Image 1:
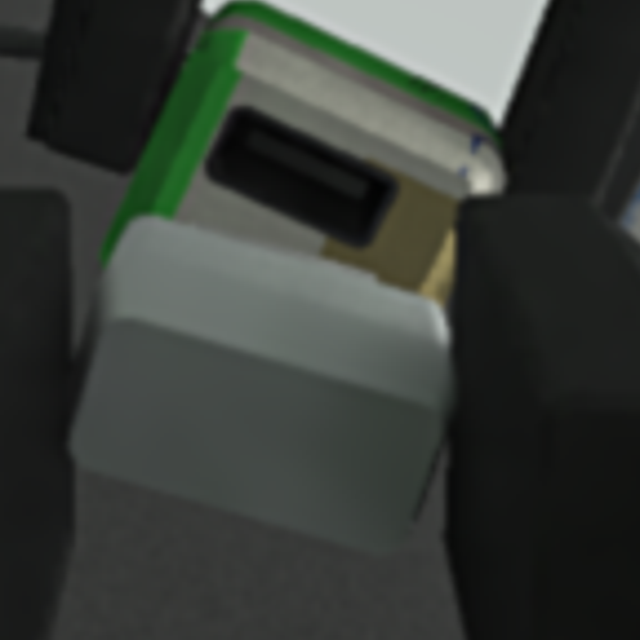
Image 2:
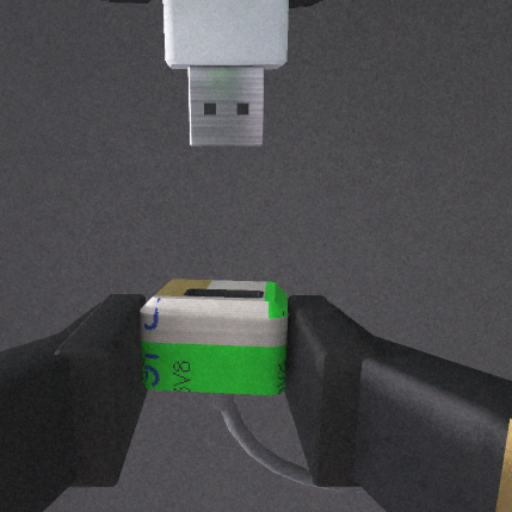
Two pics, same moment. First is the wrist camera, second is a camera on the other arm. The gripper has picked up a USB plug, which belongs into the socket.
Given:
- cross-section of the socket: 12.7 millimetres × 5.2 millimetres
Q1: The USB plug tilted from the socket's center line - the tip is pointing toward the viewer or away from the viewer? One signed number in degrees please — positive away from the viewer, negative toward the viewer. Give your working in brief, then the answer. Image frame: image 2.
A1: Tip at [226, 145]
20 mm back along its center line: [225, 10]
If it were straight, that would be at [227, 13]
The difference has a component of 3.6 px toward the viewer
At about 1.9 px/mm, that's 3.6 / 1.9 = 1.9 mm
Its back end leans asin(1.9 / 20) = 5° that way, so its tip points away from the viewer
Final answer: 5
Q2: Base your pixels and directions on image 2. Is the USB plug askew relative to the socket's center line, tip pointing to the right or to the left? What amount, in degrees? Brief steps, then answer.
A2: Tip at [226, 145]
20 mm back along its center line: [225, 10]
If it were straight, that would be at [227, 13]
The difference has a component of 2.0 px to the left
At about 6.38 px/mm, that's 2.0 / 6.38 = 0.3 mm
Its back end leans asin(0.3 / 20) = 1° that way, so its tip points to the right
Final answer: Right, 1°
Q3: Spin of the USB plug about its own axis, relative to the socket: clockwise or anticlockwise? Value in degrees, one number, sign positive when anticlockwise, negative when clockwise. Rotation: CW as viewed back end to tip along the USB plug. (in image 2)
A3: 8
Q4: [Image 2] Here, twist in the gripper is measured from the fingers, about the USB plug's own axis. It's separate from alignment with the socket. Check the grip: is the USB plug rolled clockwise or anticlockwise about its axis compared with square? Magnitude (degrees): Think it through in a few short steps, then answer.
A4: Across its tip, its midline runs from [190, 145] to [261, 145]
Square in the fingers, that would run from [191, 146] to [259, 144]
So it's rolled about 16° clockwise
Final answer: Clockwise, 16°
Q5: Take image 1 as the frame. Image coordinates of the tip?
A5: [275, 280]
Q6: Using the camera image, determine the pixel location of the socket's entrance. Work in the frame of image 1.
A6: [301, 177]
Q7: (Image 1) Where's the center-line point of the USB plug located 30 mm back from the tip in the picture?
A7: [258, 418]
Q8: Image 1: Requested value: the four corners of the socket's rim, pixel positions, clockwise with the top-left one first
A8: [239, 110], [393, 183], [363, 243], [210, 171]
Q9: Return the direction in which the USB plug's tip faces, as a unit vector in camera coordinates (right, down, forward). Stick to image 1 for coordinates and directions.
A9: [0.00, -0.23, 0.97]
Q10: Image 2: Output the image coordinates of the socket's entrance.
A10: [224, 293]
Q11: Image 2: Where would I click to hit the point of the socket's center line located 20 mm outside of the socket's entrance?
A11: [225, 178]
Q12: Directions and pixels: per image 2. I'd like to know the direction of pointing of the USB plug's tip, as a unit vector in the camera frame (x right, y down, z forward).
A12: [0.00, 0.94, 0.34]
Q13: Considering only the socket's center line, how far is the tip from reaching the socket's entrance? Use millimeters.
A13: 25.4 mm
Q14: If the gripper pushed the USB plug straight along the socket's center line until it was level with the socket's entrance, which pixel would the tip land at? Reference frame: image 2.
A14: [224, 293]
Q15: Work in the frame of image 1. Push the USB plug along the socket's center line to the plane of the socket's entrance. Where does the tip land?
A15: [300, 177]
